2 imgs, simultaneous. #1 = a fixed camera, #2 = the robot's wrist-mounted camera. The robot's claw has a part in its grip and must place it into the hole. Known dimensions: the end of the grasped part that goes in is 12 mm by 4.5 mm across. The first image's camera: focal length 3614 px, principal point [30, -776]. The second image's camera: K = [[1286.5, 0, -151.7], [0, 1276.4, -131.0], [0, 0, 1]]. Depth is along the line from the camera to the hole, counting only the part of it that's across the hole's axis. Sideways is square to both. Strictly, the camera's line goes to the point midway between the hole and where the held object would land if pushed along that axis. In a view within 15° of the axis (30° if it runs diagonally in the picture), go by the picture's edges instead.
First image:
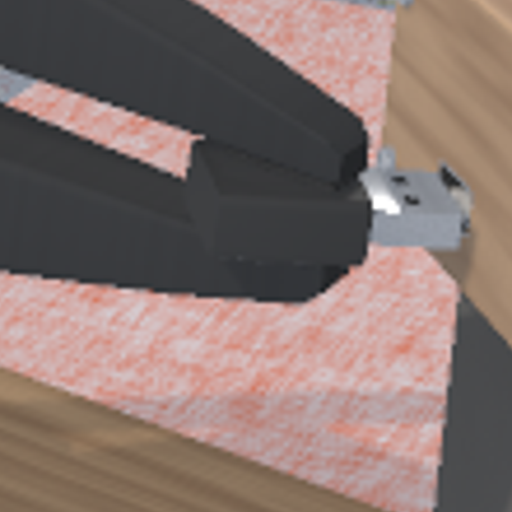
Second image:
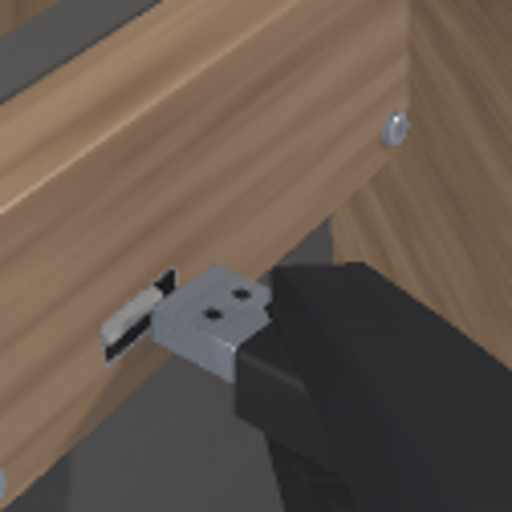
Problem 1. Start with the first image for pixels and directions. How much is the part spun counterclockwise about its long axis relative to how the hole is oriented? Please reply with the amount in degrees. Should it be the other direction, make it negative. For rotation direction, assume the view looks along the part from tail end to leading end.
-8

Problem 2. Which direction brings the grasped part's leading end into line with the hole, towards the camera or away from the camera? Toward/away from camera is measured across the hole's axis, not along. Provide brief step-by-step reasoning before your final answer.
The first image: leading end at [448, 210], hole at [453, 198]
The second image: leading end at [183, 300], hole at [140, 314]
Let g be the gap along the axis, d the offset away from the first image's camera, and s the offset downward in the first image
s ≈ 1.5 mm
In the first image it looks 0.6 mm out along the axis: 0.95 g + 0.31 d = 0.6
In the second image it looks -3.6 mm across the axis (down is positive): 0.91 d + 0.41 s = -3.6
Solving: g = 2.1 mm, d = -4.6 mm
Final answer: Away

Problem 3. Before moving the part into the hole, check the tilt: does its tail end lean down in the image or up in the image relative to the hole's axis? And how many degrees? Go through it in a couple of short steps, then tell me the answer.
Leading end at [448, 210]
30 mm back along its center line: [208, 197]
If it were straight, that would be at [208, 197]
The difference has a component of 0.0 px down in the image
At about 8.65 px/mm, that's 0.0 / 8.65 = 0.0 mm
Its tail end leans asin(0.0 / 30) = 0° that way
Final answer: 0°
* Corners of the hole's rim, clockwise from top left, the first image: [441, 161], [471, 193], [466, 235], [436, 202]
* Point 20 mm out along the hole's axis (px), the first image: [296, 189]
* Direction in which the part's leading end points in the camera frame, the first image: [0.98, 0.10, 0.19]
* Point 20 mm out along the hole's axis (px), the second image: [302, 399]
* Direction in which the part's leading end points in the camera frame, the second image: [-0.64, -0.17, 0.75]
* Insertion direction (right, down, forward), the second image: [-0.64, -0.17, 0.75]
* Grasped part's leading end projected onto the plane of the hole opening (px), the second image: [167, 292]
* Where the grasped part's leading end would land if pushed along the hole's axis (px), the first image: [465, 211]

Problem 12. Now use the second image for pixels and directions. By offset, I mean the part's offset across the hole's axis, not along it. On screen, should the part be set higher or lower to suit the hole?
lower
